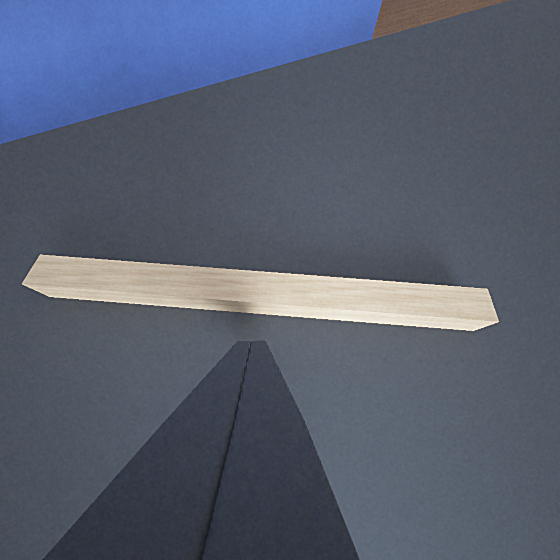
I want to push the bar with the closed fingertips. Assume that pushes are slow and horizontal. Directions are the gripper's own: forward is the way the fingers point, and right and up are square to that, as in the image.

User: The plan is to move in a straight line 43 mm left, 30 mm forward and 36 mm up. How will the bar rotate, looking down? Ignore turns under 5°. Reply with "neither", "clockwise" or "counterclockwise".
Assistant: clockwise
